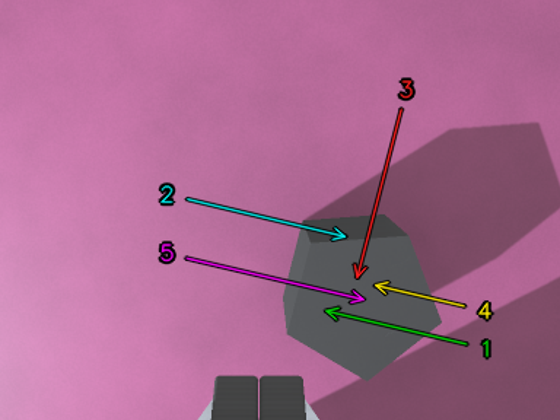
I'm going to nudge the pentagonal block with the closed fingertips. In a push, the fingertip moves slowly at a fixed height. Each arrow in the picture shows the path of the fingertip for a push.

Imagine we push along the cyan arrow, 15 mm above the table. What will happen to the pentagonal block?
It slides, and turns clockwise by about 35° (seen from above).
